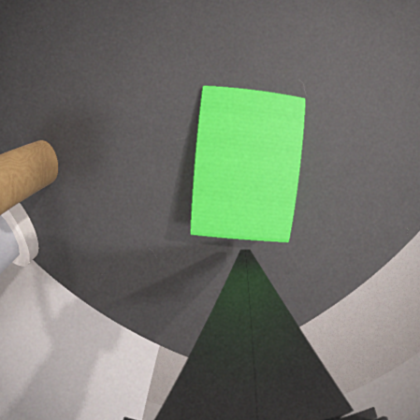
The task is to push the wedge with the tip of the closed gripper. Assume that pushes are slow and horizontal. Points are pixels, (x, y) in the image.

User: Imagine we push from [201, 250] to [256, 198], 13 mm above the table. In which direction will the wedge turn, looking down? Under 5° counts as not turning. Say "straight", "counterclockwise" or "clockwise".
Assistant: counterclockwise
